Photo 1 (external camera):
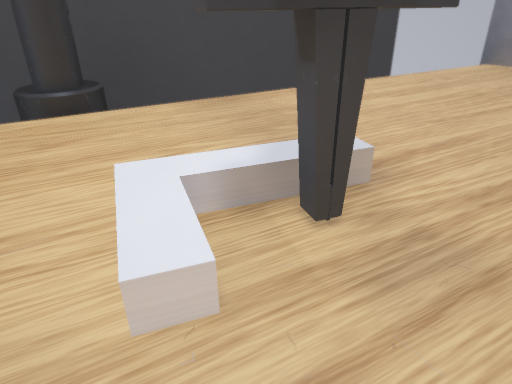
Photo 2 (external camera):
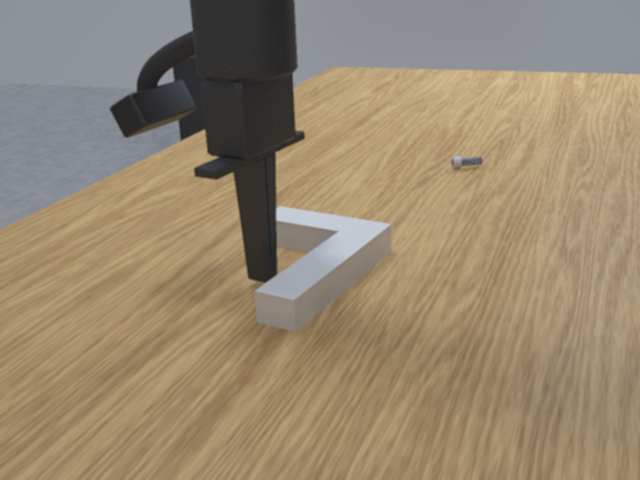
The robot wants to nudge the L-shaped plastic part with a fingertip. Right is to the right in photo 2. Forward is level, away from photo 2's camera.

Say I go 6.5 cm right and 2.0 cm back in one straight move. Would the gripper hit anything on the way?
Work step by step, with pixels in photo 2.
Path of the gripper's tip: [262, 278] to [359, 287]
Height above the table: 0.4 cm to 0.4 cm
After 2.1 cm, a finger hits the L-shaped plastic part at [293, 263].
Answer: Yes
